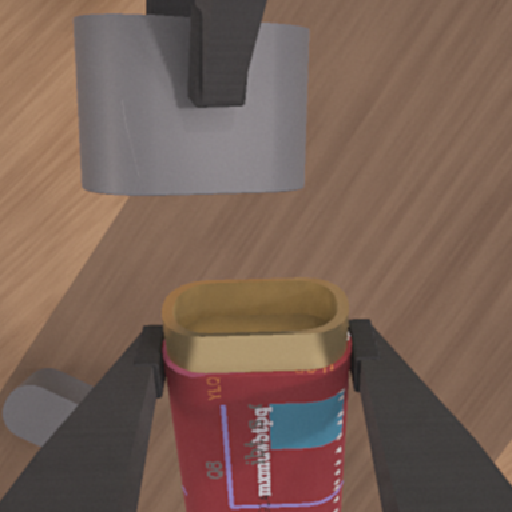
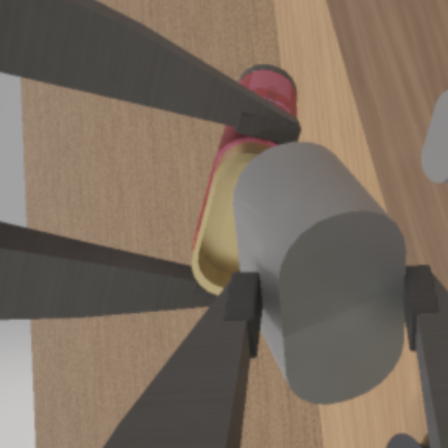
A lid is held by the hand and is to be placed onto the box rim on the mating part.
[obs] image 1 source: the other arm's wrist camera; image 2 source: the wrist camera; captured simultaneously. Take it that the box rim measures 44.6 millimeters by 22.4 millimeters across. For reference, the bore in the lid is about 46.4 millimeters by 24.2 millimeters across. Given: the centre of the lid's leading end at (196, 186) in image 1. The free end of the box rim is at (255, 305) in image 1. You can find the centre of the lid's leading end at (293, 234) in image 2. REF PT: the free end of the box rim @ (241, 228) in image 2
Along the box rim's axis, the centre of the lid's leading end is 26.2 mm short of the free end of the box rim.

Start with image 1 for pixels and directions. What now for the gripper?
Swing the lid's tail end 4 deg left and 21 deg toward the camera, pivoting on its leading end. Roll it 21 deg clockwise, as seen from its tail end. Shift the lid 12 mm right and 12 mm toward the camera. Then push it straight on.

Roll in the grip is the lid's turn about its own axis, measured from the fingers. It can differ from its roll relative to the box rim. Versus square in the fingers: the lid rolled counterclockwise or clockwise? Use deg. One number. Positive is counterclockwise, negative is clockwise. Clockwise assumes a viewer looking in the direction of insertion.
-1
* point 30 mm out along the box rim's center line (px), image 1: (250, 194)
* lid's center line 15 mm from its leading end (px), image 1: (195, 119)
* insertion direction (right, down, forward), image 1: [0.01, 0.81, 0.59]
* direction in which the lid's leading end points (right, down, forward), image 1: [-0.02, 0.96, 0.26]
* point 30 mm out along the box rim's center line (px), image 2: (234, 274)
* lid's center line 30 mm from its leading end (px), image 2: (337, 301)
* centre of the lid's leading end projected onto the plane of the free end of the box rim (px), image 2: (293, 198)
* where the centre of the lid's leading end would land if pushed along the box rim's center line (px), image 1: (205, 279)
